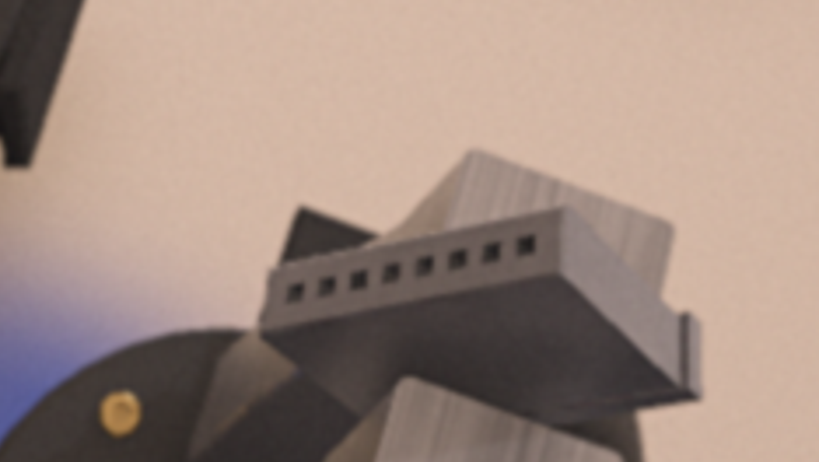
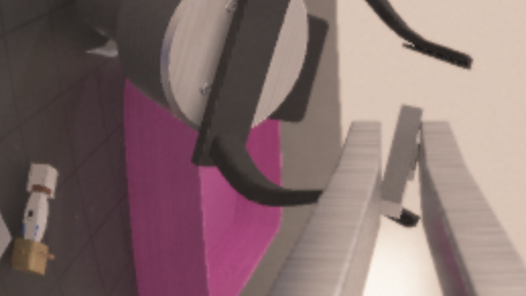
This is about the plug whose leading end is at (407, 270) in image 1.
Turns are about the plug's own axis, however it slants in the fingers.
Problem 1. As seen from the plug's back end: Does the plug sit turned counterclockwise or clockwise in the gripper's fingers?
clockwise
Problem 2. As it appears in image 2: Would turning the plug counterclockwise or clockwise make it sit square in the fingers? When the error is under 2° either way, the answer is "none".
counterclockwise
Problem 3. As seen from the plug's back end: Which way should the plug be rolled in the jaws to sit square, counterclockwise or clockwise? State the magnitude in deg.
counterclockwise, 13°
